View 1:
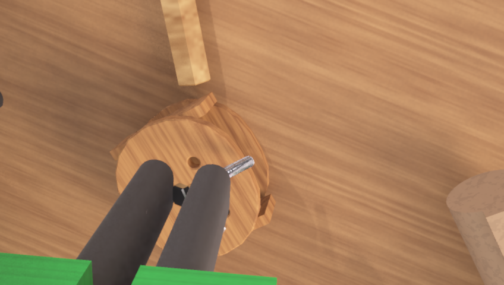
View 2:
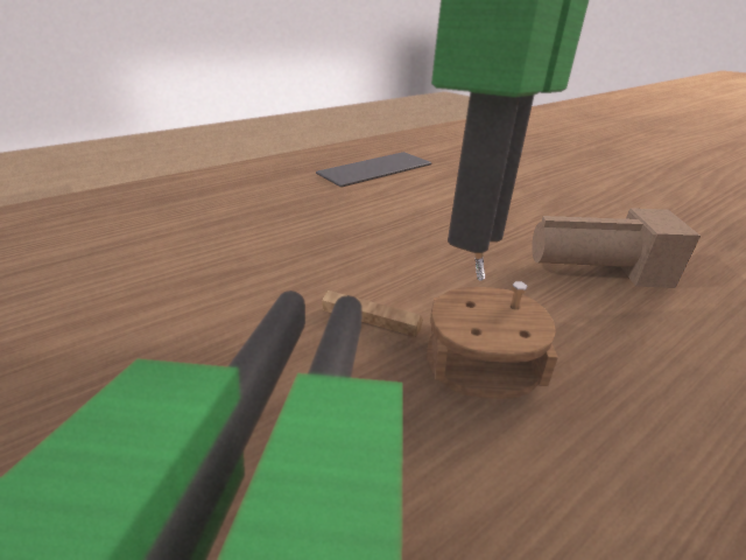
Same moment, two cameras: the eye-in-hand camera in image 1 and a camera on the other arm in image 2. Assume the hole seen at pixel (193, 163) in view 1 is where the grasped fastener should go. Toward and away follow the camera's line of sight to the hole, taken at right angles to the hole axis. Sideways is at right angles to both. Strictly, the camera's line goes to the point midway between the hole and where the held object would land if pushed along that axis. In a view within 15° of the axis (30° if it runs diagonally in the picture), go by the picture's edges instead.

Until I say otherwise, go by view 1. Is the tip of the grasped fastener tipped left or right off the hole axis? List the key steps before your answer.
Tip at [249, 161]
20 mm back along its center line: [197, 187]
If it were straight, that would be at [234, 194]
The difference has a component of 35.1 px left
At about 4.44 px/mm, that's 35.1 / 4.44 = 7.9 mm
Its rear end leans asin(7.9 / 20) = 23° that way, so its tip points right
=> Right
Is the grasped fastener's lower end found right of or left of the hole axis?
Right
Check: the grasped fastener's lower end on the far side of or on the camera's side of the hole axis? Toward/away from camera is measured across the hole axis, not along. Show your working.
View 1: tip at [249, 161], hole at [193, 163]
View 2: tip at [480, 277], hole at [470, 304]
Let g be the gap along the axis, d the offset away from view 1's camera, and s the offset to the right in view 1
s ≈ 12.4 mm
In view 1 it looks -8.7 mm out along the axis: 0.46 g + 0.88 d - 0.08 s = -8.7
In view 2 it looks 11.0 mm out along the axis: 0.81 g - 0.42 d + 0.4 s = 11.0
Solving: g = 2.3 mm, d = -10.0 mm
=> Camera's side
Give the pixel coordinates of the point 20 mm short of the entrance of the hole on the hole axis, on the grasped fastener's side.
[170, 195]
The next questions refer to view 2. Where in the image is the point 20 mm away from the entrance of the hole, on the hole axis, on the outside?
[477, 257]
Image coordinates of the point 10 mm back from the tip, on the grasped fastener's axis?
[479, 262]
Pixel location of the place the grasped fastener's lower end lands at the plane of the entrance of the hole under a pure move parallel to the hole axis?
[479, 282]
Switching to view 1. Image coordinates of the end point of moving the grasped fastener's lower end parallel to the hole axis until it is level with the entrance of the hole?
[251, 157]
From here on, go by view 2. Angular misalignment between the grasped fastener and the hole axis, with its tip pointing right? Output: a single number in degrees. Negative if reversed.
8
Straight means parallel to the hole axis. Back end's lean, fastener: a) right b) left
b
